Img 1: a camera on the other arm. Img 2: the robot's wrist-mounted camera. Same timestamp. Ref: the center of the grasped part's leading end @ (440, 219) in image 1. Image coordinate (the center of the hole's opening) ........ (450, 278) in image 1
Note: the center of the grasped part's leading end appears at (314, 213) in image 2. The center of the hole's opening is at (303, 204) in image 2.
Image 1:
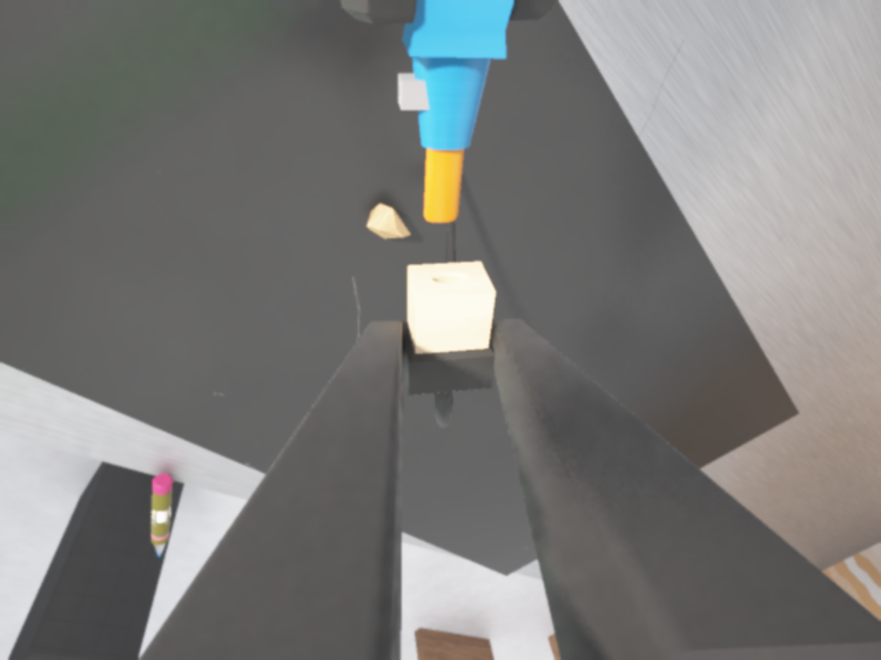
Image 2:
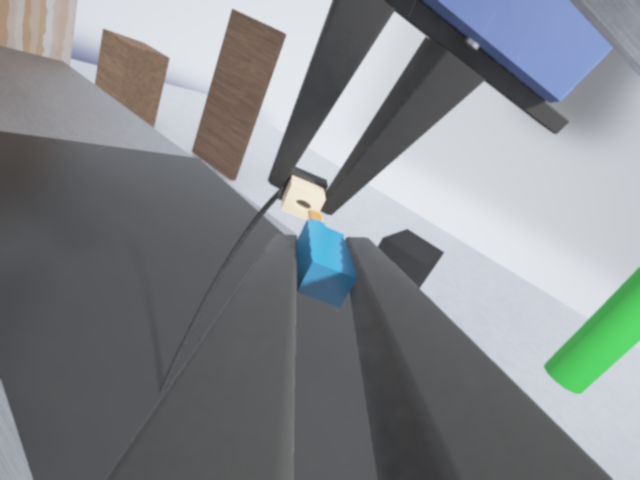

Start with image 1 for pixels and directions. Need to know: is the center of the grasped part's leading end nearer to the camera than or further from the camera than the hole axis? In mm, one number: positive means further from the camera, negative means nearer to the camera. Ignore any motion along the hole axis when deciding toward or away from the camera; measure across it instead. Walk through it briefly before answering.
Image 1: tip at (440, 219), hole at (450, 278)
Image 2: tip at (314, 213), hole at (303, 204)
Let g be the gap along the axis, d the offset away from image 1's camera, and s the offset to the right in image 1
s ≈ -2.3 mm
In image 1 it looks 9.6 mm out along the axis: 0.86 g + 0.5 d + 0.01 s = 9.6
In image 2 it looks 4.2 mm across the axis (right is positive): -0.59 d - 0.81 s = 4.2
Solving: g = 13.5 mm, d = -4.0 mm
So: -4.0
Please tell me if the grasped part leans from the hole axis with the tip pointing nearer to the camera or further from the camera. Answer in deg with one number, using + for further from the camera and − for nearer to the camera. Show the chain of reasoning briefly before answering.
Tip at (440, 219)
20 mm back along its center line: (449, 88)
If it were straight, that would be at (446, 86)
The difference has a component of 1.8 px nearer to the camera
At about 1.46 px/mm, that's 1.8 / 1.46 = 1.2 mm
Its rear end leans asin(1.2 / 20) = 3° that way, so its tip points further from the camera
So: 3
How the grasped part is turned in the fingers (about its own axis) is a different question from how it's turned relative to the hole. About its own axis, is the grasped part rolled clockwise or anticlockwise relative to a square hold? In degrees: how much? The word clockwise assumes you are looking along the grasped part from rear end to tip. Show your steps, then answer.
Across its tip, its midline runs from (426, 219) to (454, 219)
Square in the fingers, that would run from (428, 222) to (452, 216)
So it's rolled about 22° clockwise
So: Clockwise, 22 degrees
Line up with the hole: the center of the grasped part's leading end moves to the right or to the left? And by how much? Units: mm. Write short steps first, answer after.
Tip at (440, 219), hole at (450, 278)
Gap along the axis ≈ 13.4 mm
Pushed straight in, it lands at (437, 288)
Its miss has a component of 12.2 px to the left
Scale that way ≈ 5.36 px/mm
Offset = 12.2 / 5.36 = 2.3 mm
So: Right, 2.3 mm
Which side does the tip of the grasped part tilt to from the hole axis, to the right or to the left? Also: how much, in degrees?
Left, 1 degree
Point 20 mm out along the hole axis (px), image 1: (457, 172)
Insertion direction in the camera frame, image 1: [-0.03, 0.78, 0.62]
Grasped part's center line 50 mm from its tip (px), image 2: (326, 282)
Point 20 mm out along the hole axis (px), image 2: (303, 225)
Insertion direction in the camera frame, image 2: [-0.03, -0.48, 0.88]
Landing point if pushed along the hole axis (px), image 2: (313, 200)
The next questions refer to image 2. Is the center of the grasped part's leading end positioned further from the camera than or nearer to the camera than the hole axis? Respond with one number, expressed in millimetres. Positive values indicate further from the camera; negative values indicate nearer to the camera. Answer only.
-1.7
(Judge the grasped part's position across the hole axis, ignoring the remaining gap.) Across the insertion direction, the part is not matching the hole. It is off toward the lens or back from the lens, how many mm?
Toward the lens, 1.7 mm.
